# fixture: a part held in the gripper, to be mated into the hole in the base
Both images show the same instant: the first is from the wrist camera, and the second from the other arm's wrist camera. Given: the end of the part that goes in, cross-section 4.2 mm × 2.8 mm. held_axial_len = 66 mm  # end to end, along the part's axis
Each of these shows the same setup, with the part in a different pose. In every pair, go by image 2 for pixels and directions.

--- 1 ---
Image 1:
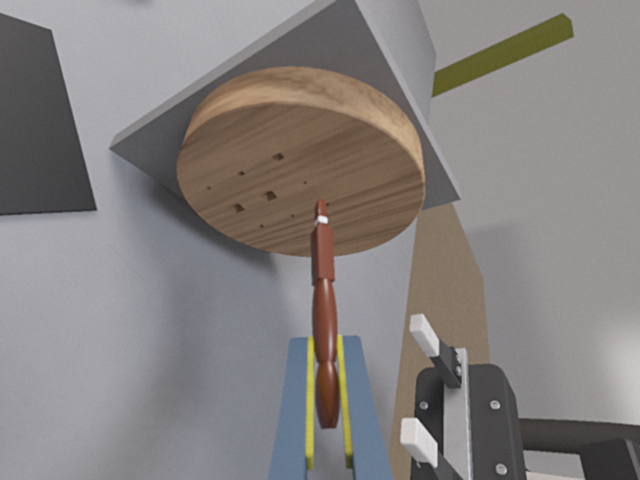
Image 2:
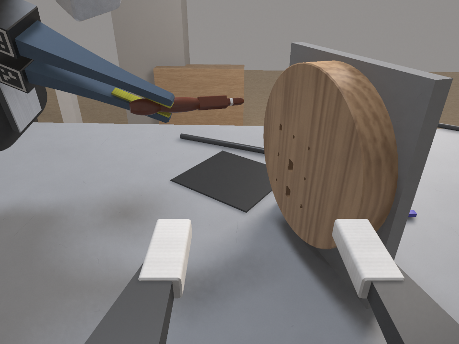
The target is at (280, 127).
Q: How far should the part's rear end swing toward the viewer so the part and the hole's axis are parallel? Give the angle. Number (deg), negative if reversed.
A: -5.9
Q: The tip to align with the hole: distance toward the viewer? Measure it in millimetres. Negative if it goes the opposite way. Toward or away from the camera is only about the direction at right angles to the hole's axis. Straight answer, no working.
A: -8.7
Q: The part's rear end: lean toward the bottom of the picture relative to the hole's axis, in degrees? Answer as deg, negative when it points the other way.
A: -1.6
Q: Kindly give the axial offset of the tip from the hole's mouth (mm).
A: 27.4 mm

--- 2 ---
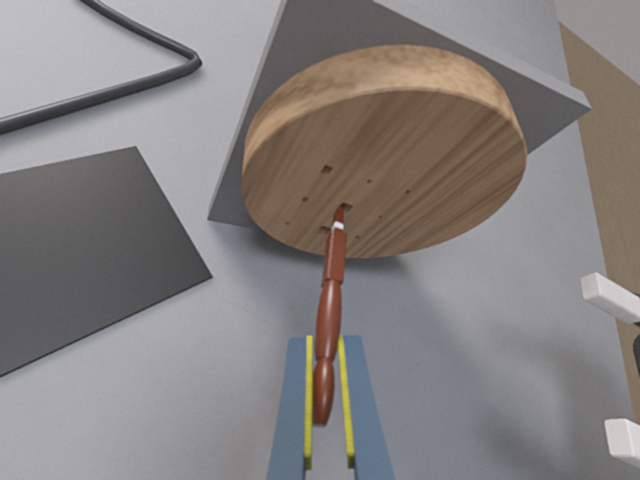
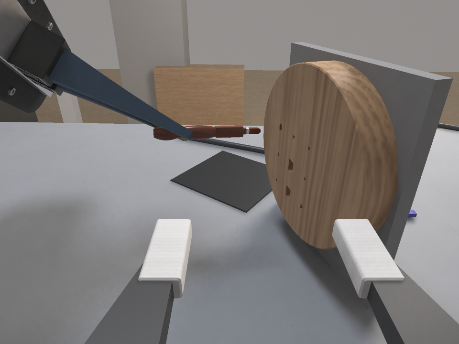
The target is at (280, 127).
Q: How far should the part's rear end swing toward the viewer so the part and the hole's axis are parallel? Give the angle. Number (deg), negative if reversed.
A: +7.9
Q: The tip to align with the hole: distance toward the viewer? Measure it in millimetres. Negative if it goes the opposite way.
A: -3.7
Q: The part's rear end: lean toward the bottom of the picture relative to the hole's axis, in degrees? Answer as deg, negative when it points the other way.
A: -5.9
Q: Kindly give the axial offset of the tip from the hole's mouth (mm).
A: 16.3 mm

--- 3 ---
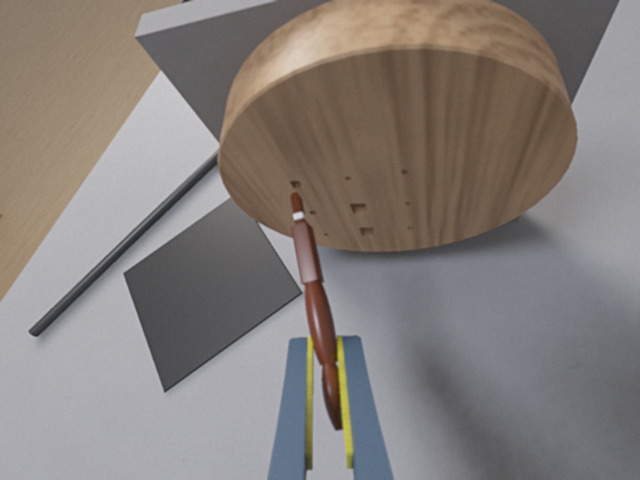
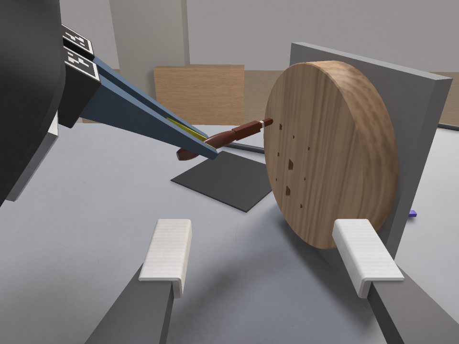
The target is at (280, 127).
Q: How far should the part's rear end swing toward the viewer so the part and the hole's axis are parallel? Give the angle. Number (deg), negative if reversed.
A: -8.1
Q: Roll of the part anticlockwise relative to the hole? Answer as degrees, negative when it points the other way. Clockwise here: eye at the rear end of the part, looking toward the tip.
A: +1.9
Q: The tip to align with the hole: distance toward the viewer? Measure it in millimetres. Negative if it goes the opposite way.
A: -4.6
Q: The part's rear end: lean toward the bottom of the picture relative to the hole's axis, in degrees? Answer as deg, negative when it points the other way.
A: +11.8
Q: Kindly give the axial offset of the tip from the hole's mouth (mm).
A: 7.6 mm

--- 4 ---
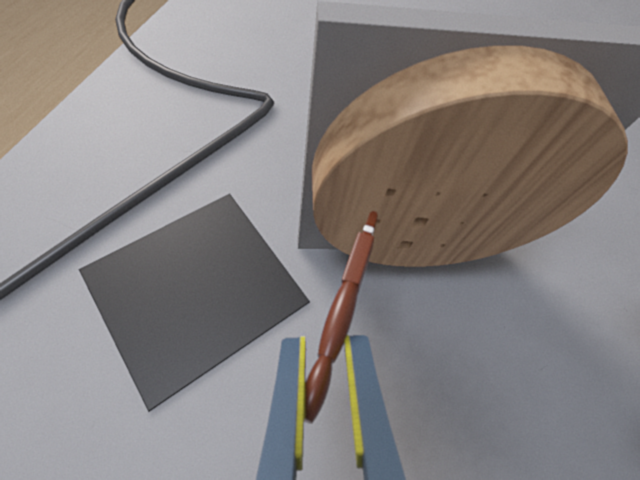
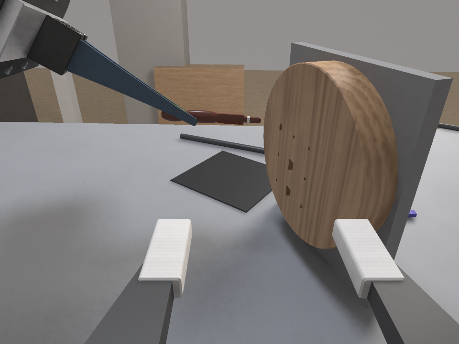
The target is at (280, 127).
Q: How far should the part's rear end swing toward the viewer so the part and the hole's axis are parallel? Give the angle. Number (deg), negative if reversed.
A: +18.7
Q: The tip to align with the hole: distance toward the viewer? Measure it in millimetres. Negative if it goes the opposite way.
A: +5.8
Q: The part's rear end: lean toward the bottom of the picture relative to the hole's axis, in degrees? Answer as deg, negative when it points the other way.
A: -11.0
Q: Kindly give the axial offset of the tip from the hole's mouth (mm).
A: 11.1 mm

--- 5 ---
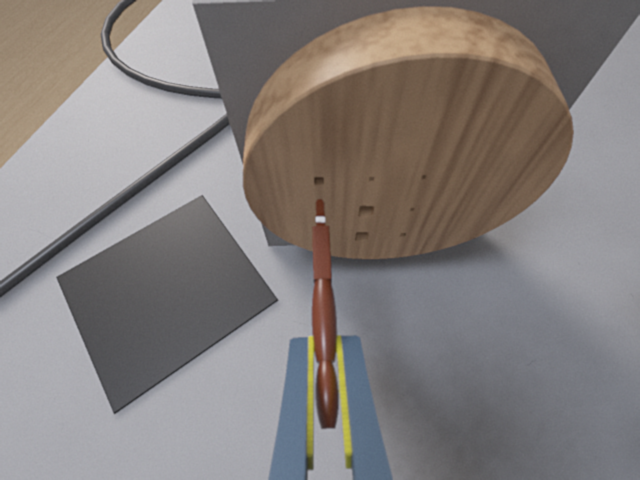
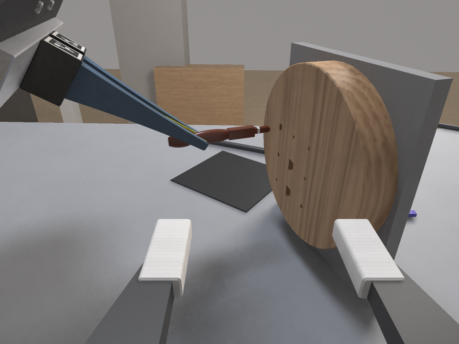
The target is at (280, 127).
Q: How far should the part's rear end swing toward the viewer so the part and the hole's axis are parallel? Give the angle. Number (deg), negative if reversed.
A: 0.0
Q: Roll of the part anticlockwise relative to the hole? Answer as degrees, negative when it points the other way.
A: 0.0
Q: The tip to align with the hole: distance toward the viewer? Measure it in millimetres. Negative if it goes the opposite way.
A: 0.0
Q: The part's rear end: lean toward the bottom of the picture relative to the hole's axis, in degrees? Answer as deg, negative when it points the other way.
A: 0.0
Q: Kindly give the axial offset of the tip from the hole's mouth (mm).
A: 8.0 mm

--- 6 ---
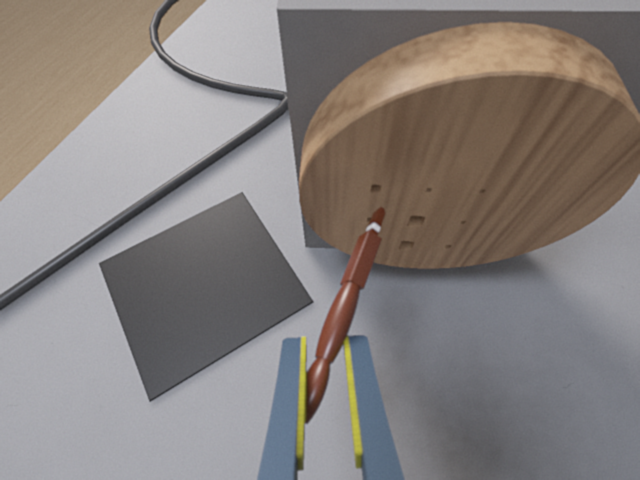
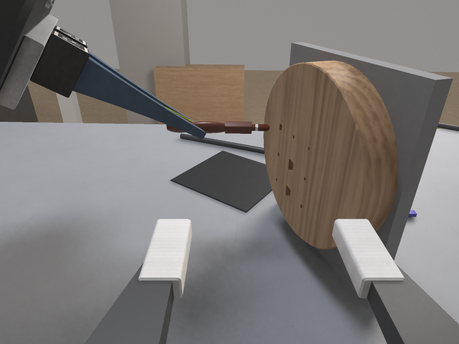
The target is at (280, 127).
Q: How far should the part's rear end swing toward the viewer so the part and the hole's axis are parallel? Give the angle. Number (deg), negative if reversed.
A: +17.4
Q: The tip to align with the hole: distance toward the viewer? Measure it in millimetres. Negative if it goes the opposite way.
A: -1.7
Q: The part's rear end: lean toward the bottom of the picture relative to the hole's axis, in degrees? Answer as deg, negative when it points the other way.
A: -7.9
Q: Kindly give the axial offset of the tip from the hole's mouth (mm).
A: 8.9 mm
